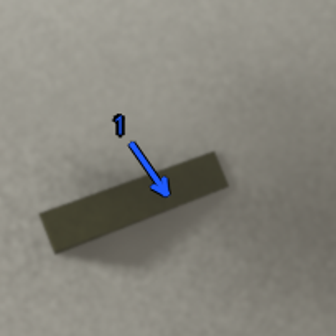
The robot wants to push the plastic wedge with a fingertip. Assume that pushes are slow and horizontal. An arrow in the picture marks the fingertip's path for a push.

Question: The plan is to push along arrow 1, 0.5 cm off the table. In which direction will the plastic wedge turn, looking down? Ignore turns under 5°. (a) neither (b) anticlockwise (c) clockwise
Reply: c
